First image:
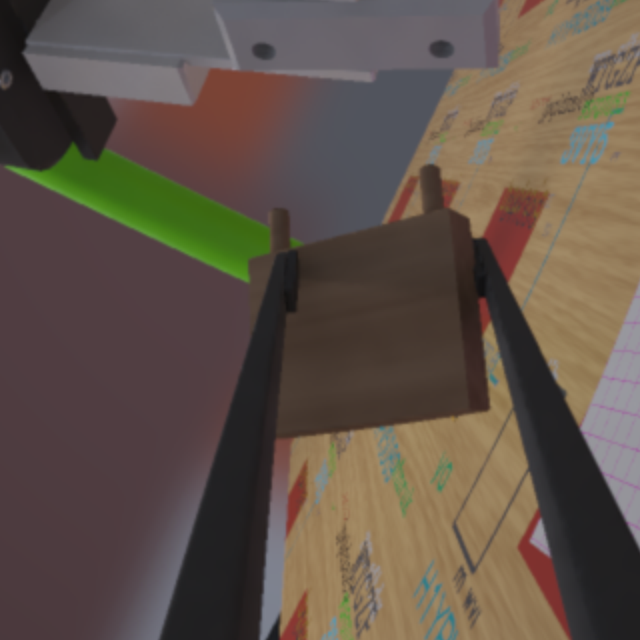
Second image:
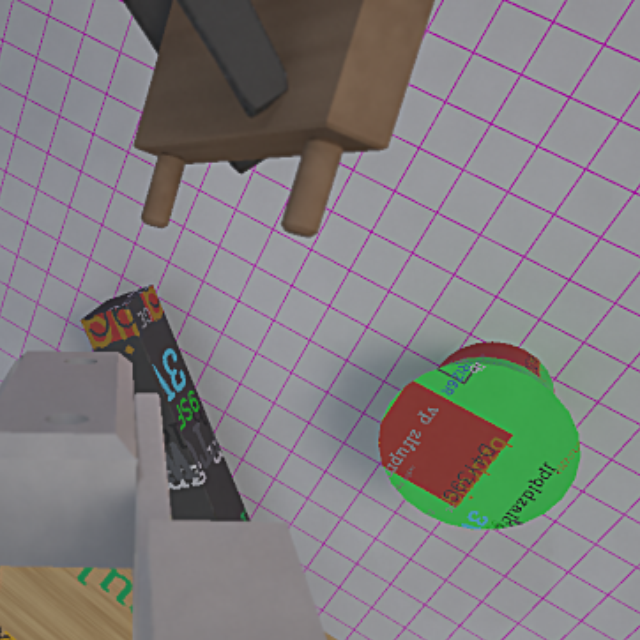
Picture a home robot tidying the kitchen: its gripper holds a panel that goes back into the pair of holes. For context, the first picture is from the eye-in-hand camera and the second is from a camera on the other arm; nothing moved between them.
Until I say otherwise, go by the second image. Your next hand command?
Tilt the panel's rear end 15° left and 9° towards the camera, pivoting on its leading end. Twist it 24° clockwise, as seen from its rear end. Move the panel 19 mm left. Then guide it straight in.

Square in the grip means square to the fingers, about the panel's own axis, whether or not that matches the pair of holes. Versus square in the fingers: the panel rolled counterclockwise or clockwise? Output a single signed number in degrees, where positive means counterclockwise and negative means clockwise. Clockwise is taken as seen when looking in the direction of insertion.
31
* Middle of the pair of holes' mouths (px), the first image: (351, 50)
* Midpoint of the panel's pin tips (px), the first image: (350, 189)
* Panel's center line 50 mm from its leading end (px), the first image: (367, 426)
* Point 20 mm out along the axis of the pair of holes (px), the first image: (338, 125)
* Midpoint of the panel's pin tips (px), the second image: (215, 229)
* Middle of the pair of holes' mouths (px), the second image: (74, 386)
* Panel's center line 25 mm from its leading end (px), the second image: (270, 43)
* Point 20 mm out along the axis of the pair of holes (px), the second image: (74, 245)
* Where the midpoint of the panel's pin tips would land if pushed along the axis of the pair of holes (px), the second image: (208, 388)
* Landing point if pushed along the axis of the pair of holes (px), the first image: (362, 108)

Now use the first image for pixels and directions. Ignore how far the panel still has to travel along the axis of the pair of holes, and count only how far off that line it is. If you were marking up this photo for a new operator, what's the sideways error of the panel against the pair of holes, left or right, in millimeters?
Right, 4 mm

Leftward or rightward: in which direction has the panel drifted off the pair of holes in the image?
Rightward
